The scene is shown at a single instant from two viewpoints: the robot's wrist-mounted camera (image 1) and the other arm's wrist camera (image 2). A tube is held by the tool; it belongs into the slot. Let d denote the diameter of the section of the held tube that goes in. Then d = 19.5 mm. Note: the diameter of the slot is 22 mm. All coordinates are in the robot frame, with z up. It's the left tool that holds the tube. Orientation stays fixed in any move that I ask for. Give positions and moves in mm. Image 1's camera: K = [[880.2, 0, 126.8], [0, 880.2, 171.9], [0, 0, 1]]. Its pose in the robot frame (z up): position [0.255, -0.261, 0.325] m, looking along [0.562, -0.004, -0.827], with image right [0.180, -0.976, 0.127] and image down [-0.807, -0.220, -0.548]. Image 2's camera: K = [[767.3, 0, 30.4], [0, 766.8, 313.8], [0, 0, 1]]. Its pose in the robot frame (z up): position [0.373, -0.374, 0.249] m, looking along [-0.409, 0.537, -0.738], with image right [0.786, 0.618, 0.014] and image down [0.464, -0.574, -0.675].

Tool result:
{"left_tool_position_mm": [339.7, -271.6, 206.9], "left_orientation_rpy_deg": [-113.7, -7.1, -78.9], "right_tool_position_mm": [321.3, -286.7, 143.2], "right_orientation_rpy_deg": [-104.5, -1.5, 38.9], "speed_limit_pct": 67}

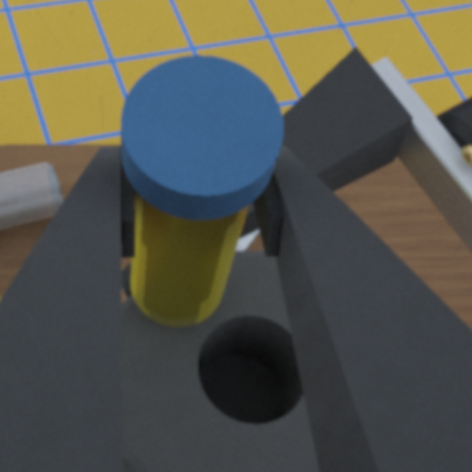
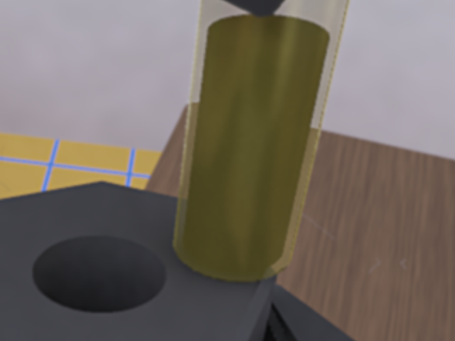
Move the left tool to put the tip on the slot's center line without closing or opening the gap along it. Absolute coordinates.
[324.9, -289.4, 206.8]

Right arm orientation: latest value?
[-104.5, -1.5, 38.9]
